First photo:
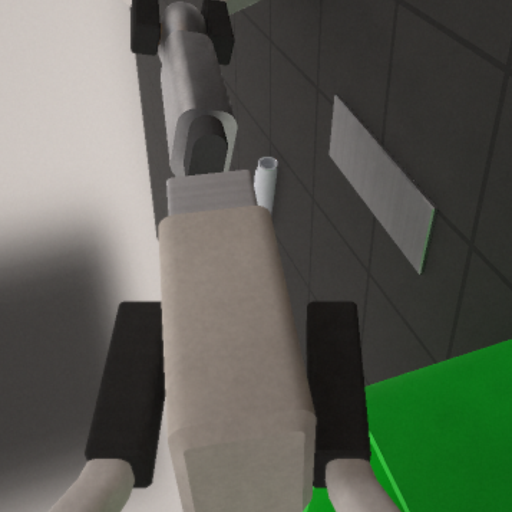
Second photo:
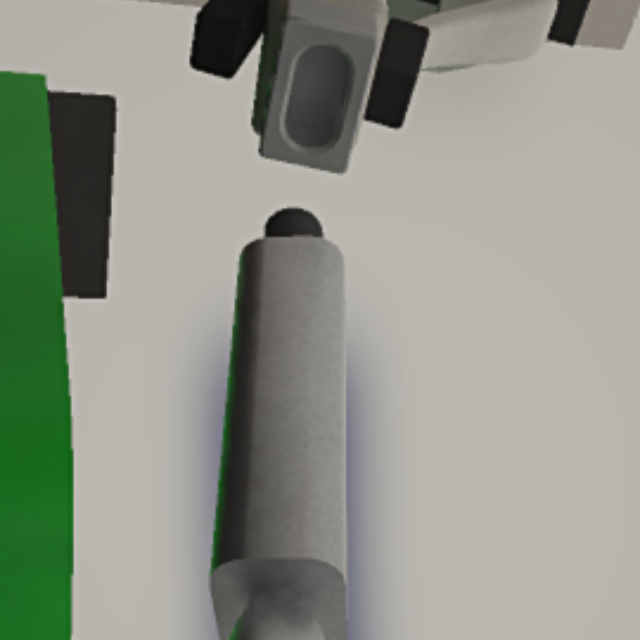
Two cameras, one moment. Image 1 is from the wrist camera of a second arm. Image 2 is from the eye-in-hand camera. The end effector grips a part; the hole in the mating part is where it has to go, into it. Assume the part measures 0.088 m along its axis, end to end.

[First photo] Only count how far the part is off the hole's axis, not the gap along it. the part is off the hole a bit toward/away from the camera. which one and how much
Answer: away, 9.2 mm

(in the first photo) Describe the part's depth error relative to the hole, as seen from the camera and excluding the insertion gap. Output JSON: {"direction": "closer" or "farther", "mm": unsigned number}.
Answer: {"direction": "farther", "mm": 9.2}

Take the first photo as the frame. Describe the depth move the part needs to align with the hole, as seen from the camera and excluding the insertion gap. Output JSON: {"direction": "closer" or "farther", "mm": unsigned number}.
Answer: {"direction": "closer", "mm": 9.2}

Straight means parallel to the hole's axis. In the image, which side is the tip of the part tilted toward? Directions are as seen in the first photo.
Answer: Right

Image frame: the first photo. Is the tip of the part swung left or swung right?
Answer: It's swung right.

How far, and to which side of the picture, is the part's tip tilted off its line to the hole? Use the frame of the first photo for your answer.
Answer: 2° to the right

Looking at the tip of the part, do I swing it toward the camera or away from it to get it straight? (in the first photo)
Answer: Away
